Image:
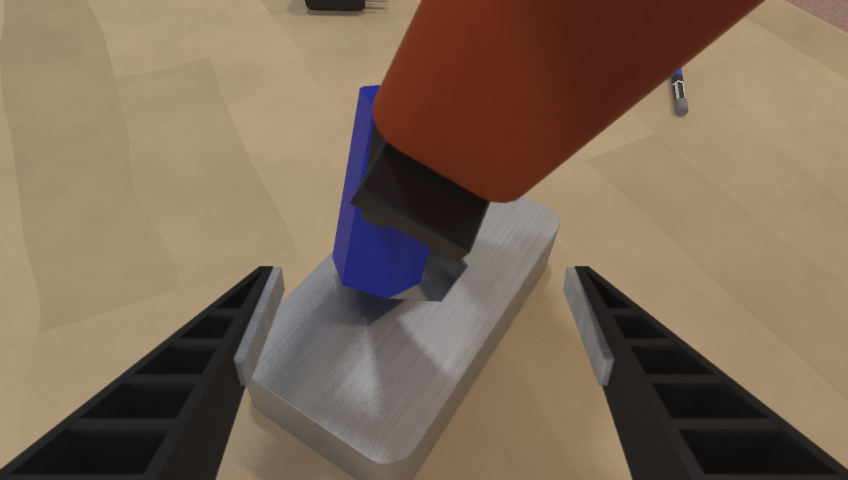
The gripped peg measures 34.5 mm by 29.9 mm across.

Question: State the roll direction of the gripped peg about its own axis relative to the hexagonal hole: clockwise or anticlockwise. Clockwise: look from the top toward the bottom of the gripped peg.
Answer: Clockwise

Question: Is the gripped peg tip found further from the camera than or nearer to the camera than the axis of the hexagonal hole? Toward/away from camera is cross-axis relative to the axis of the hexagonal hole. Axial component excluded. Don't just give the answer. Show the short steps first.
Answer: Bottom at [375, 271], hexagonal hole at [415, 263]
Gap along the axis ≈ 7.0 mm
Pushed straight in, it lands at [375, 283]
Its miss has a component of 20.9 px nearer to the camera
Scale that way ≈ 2.02 px/mm
Offset = 20.9 / 2.02 = 10.3 mm
So: Nearer

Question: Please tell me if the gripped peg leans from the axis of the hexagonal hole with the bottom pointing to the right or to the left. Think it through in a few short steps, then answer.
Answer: Bottom at [375, 271]
10 mm back along its center line: [380, 249]
If it were straight, that would be at [375, 254]
The difference has a component of 4.9 px to the right
At about 2.77 px/mm, that's 4.9 / 2.77 = 1.8 mm
Its top leans asin(1.8 / 10) = 10° that way, so its bottom points to the left
So: Left

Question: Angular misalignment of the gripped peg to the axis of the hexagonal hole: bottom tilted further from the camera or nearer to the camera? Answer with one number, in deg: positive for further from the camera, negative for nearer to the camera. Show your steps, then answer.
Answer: If it were straight, the gripped peg would be seen about 39° from end-on
It's seen about 56° from end-on
Its top leans 56 - 39 = 17° further from the camera, so its bottom points nearer to the camera
So: -17

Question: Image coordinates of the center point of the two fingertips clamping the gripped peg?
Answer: [401, 160]

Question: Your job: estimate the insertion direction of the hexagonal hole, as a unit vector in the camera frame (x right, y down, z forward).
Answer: [-0.05, 0.67, 0.74]

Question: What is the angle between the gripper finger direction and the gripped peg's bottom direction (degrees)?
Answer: 38°

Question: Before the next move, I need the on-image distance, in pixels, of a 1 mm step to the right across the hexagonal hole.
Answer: 2.5

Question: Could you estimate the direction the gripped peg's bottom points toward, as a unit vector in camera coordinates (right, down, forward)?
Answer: [-0.22, 0.84, 0.49]
